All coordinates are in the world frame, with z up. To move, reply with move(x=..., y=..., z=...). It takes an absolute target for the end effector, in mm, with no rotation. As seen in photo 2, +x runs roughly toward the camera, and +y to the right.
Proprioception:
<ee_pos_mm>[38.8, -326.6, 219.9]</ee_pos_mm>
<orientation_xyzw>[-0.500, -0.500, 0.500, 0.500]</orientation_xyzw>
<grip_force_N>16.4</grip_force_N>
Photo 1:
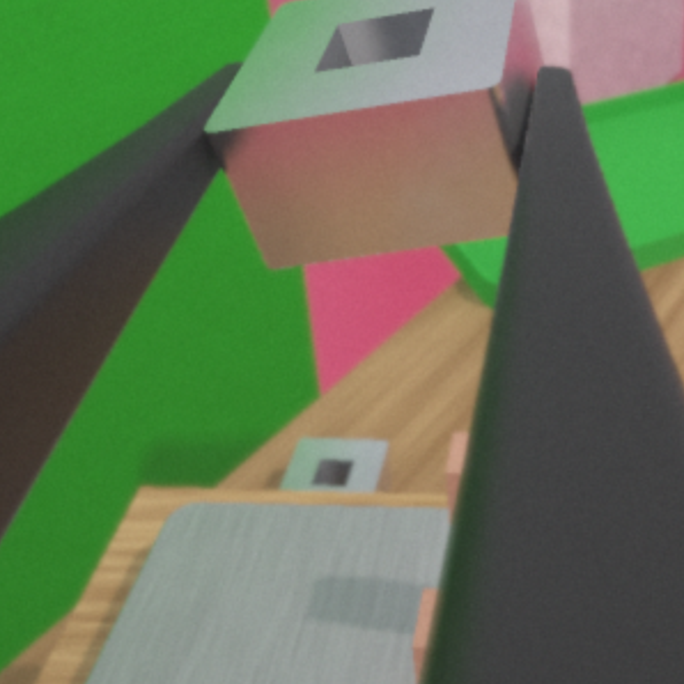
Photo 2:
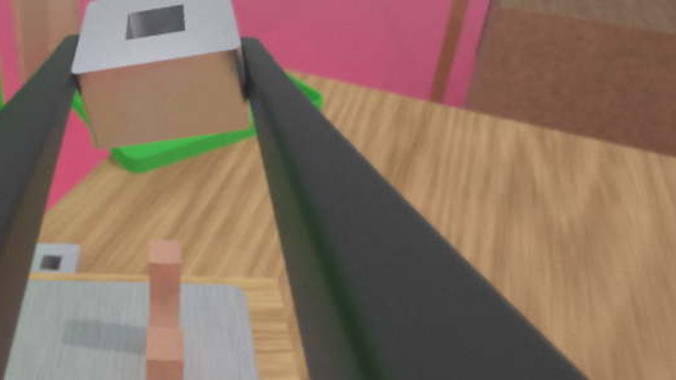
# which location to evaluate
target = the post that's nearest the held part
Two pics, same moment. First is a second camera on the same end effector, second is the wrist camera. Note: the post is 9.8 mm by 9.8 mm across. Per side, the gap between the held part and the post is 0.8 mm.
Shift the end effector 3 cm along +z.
move(x=38.8, y=-326.6, z=249.9)
